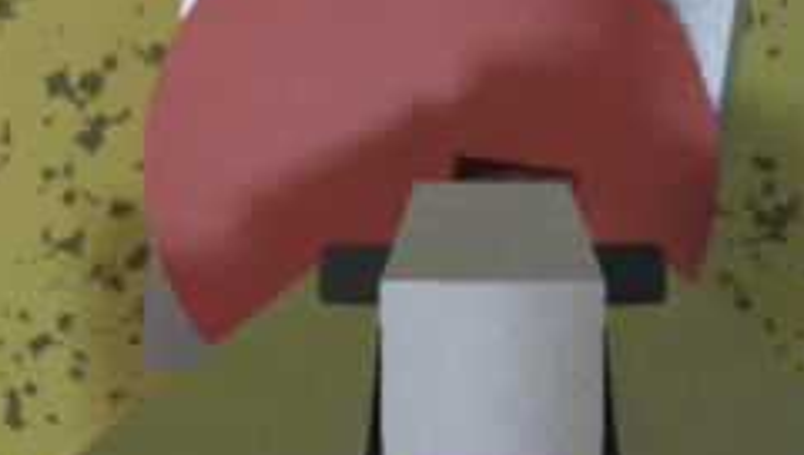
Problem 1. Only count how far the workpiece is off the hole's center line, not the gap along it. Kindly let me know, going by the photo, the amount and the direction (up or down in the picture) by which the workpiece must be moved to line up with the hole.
Down, 3.3 mm
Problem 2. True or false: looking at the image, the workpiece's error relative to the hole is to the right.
False
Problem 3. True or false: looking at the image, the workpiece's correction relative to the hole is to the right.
True
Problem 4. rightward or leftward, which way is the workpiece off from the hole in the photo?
leftward
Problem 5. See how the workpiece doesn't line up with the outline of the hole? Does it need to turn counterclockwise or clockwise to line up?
clockwise
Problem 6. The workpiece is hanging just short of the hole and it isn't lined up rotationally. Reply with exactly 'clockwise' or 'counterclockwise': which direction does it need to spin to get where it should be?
clockwise
